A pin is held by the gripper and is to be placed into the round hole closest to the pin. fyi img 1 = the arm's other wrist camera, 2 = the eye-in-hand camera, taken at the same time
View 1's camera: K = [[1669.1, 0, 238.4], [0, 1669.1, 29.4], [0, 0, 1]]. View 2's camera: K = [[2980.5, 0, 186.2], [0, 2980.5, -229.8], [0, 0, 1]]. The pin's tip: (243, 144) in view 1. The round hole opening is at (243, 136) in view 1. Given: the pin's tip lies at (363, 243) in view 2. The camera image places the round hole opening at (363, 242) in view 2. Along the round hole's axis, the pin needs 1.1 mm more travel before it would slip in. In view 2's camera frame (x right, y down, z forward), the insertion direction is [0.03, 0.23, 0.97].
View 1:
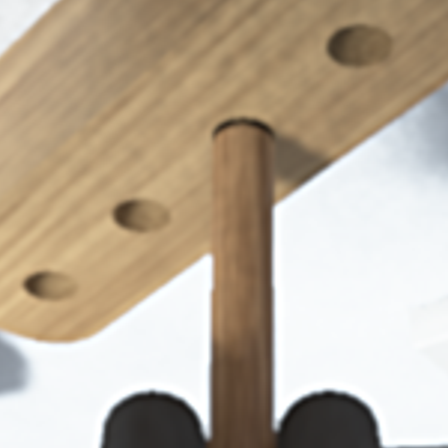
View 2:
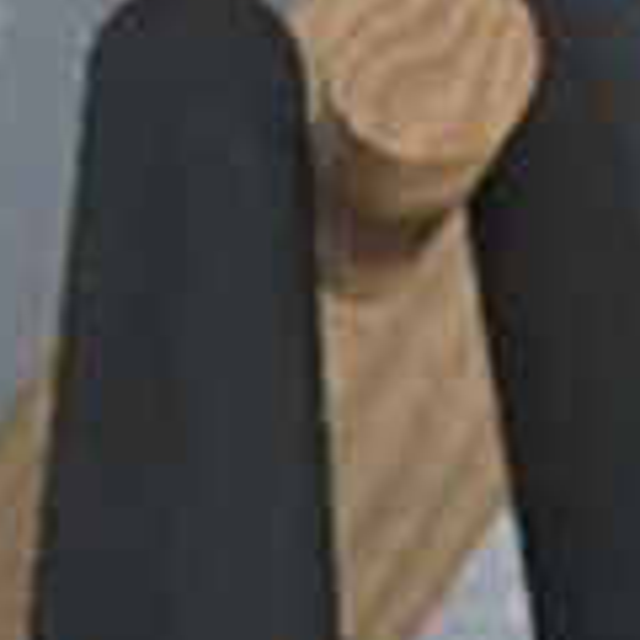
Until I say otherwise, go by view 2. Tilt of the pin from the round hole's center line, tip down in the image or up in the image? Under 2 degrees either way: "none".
none
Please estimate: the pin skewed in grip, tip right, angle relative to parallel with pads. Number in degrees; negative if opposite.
0
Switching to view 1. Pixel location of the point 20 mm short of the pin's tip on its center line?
(242, 311)
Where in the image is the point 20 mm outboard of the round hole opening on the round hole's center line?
(242, 301)
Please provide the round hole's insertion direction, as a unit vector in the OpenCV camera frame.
[0.01, -0.76, 0.65]
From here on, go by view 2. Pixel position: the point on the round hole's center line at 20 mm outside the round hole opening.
(374, 211)
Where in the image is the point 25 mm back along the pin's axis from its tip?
(377, 201)
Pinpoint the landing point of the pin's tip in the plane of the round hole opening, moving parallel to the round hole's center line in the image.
(363, 244)
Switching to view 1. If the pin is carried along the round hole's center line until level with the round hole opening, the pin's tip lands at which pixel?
(243, 135)
